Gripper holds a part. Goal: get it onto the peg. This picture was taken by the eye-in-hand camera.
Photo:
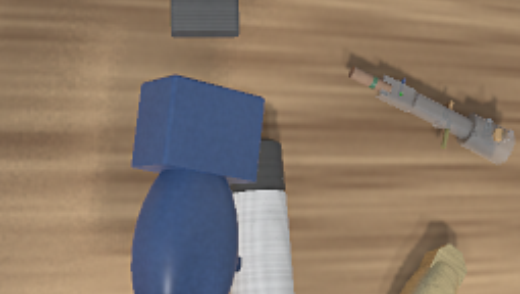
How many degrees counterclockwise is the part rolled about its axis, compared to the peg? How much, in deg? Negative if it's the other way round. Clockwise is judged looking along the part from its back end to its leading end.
-31
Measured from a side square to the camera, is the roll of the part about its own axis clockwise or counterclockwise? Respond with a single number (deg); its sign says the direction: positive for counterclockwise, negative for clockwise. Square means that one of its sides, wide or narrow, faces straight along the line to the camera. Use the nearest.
-32
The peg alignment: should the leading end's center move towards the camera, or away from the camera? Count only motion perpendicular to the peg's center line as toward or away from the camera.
towards
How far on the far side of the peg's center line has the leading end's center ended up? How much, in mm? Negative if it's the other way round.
3.8
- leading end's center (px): [203, 89]
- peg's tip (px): [205, 34]
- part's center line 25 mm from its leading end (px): [183, 264]
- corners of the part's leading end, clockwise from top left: [139, 82], [174, 73], [267, 97], [229, 104]
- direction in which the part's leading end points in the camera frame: [0.12, -0.98, 0.14]
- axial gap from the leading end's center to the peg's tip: 7.2 mm
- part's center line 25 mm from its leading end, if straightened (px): [206, 265]
